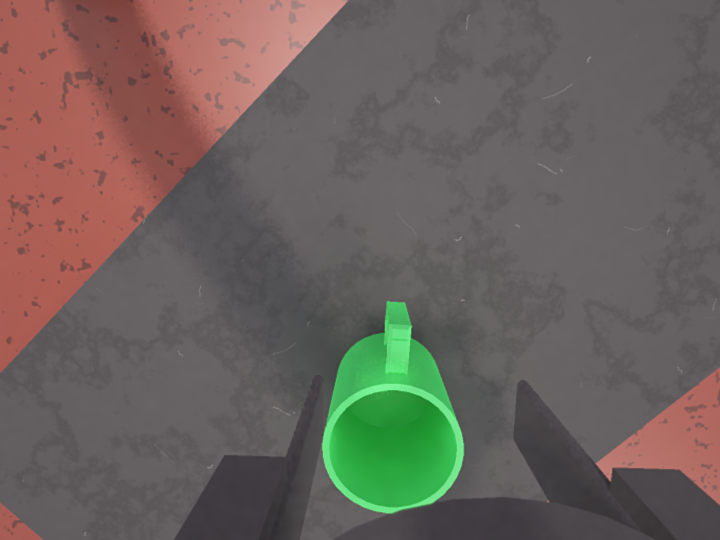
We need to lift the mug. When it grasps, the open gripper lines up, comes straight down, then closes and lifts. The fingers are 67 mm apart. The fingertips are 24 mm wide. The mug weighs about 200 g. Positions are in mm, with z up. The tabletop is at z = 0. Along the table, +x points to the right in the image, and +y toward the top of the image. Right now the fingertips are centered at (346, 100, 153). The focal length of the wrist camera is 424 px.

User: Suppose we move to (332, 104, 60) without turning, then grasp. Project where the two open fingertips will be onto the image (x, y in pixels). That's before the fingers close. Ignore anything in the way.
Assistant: (318, 320) and (436, 323)

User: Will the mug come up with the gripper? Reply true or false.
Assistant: true
